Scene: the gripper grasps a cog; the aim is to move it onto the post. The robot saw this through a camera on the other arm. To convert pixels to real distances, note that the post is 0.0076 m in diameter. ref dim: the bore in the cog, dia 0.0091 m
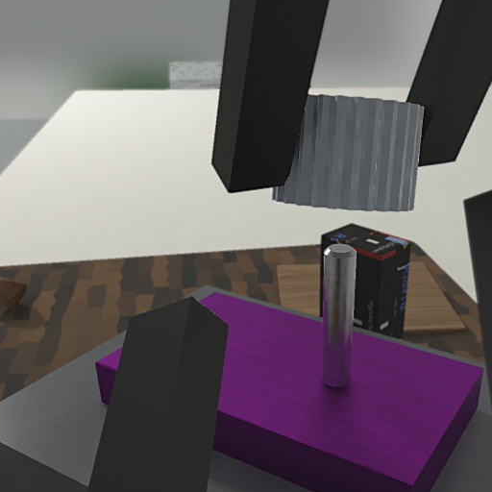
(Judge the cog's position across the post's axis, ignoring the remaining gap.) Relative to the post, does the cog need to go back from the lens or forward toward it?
Back from the lens, 1 mm.
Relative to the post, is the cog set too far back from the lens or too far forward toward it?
Too far forward toward the lens, 1 mm.
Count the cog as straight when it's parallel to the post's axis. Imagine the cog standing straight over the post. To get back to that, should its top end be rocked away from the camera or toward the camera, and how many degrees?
Toward the camera, 13 degrees.
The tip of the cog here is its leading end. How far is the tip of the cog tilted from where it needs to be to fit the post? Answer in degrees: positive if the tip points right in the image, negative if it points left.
-2°
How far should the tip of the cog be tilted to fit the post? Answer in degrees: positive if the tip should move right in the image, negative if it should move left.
+2°
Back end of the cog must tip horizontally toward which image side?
Left
